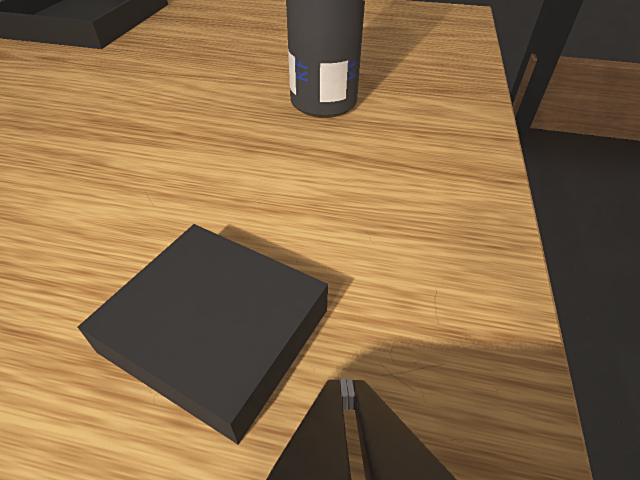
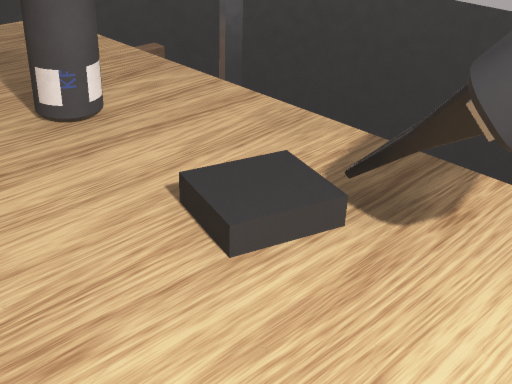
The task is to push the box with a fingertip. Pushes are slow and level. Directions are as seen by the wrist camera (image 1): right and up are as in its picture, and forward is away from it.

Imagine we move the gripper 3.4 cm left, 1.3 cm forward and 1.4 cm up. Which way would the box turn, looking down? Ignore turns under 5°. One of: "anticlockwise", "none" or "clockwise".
none
